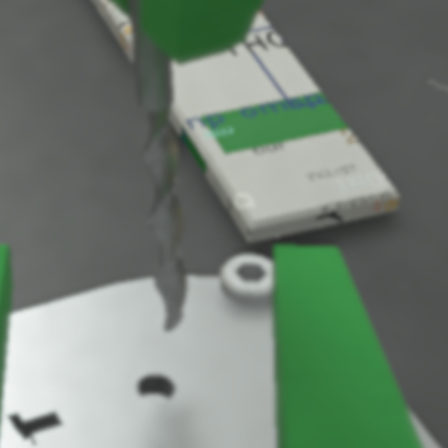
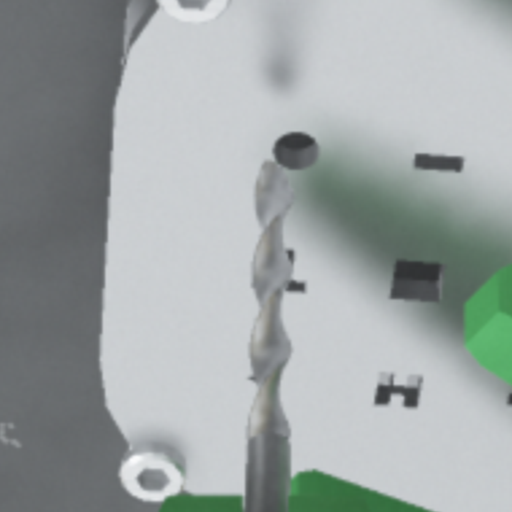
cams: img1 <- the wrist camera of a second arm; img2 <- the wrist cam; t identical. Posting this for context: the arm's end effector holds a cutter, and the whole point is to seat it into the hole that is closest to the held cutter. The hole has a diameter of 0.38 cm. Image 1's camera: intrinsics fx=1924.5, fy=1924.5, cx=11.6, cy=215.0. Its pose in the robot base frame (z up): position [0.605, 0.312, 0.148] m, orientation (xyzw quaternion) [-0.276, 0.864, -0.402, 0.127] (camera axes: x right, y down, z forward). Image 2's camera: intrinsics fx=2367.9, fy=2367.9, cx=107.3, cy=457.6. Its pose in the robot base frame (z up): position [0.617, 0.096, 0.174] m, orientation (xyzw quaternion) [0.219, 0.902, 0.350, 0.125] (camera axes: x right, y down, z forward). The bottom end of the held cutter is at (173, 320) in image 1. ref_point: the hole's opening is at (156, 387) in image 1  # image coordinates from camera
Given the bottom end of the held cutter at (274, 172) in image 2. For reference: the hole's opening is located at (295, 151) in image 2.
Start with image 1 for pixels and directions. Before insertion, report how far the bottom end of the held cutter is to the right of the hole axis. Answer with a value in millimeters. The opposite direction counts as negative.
+1.2

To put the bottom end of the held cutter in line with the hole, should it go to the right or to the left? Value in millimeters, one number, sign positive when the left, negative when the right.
+1.2

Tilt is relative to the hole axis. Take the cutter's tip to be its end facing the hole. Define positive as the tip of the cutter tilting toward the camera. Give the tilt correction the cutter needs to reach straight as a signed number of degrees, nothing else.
4.6

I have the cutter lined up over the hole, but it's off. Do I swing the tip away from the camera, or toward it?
Toward the camera.

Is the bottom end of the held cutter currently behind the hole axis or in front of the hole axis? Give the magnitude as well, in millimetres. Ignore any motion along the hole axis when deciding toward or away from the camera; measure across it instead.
behind, 2.7 mm

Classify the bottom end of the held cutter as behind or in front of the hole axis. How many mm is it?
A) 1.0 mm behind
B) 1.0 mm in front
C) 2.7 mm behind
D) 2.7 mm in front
C

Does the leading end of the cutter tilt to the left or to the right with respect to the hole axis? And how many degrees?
right, 6.0°

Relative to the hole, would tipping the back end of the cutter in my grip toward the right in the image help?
Yes
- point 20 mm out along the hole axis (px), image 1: (167, 228)
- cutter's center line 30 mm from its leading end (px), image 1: (154, 78)
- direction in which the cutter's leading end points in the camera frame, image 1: [0.11, 0.71, 0.69]
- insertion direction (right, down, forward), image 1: [0.00, 0.76, 0.64]
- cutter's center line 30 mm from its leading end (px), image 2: (268, 472)
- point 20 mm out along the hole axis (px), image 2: (292, 310)
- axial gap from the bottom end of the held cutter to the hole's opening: 6.4 mm
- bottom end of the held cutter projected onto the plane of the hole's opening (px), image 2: (276, 125)
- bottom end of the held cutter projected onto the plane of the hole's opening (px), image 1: (169, 368)

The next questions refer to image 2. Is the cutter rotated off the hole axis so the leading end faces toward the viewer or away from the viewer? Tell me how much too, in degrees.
toward, 7.6°

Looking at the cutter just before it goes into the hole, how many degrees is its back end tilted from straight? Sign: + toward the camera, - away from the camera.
-7.6°

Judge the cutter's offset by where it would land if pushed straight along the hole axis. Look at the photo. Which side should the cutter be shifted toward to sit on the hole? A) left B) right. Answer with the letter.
B
